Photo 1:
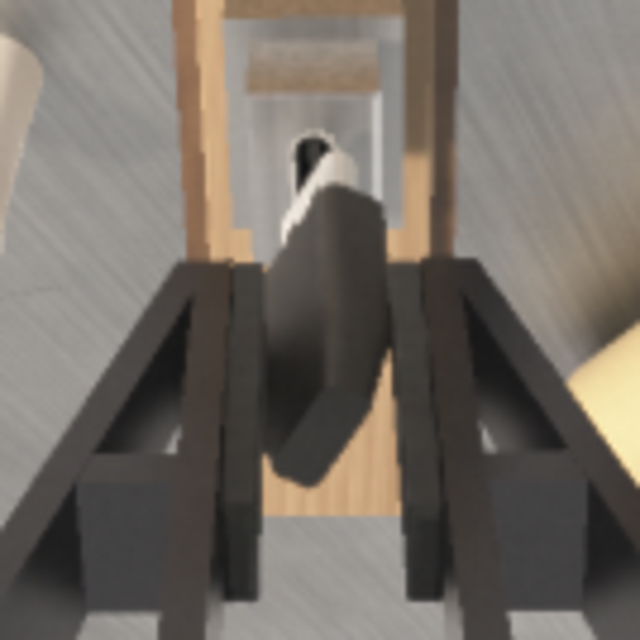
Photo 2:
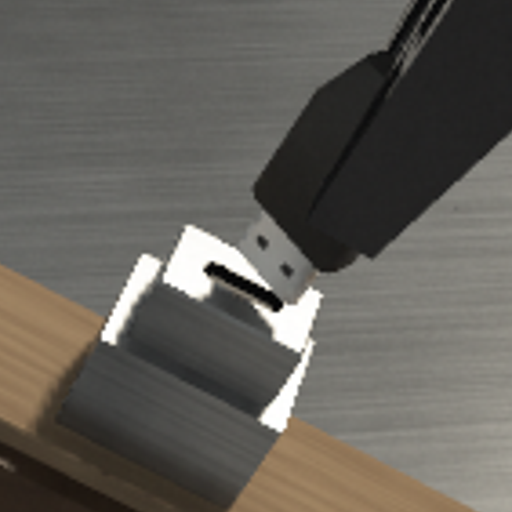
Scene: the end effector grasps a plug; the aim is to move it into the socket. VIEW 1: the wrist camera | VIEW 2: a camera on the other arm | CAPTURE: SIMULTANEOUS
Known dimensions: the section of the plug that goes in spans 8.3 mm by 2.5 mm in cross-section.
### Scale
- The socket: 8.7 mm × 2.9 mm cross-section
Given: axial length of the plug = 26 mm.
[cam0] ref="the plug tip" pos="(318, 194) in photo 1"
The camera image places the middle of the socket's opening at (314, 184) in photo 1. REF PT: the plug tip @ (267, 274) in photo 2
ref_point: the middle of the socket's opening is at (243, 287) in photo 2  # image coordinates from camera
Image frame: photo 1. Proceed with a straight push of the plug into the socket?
Not yet. Swing the plug's tail end 2 degrees further from the camera, pivoting on its tip. Roll it 30 degrees anticlockwise, as seen from its tail end. Shift the plug 1.3 mm further from the camera. Then push it straight in.
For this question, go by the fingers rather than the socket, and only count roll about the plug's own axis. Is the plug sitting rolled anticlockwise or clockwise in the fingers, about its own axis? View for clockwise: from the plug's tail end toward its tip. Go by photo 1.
clockwise
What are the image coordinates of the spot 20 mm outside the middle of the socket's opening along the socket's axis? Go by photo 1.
(313, 362)
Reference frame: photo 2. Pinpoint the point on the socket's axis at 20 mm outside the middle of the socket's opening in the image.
(333, 142)
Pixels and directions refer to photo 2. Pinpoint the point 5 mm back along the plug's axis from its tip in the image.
(291, 241)
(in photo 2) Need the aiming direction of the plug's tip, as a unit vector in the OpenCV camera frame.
[-0.47, 0.67, 0.58]
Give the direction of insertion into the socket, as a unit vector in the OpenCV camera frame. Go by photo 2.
[-0.44, 0.69, 0.57]
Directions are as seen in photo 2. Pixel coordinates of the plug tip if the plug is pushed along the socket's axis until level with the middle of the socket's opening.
(254, 295)
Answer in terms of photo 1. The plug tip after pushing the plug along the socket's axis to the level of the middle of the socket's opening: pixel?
(318, 170)
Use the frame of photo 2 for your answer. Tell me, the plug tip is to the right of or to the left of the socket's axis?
right
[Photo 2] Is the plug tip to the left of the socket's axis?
no
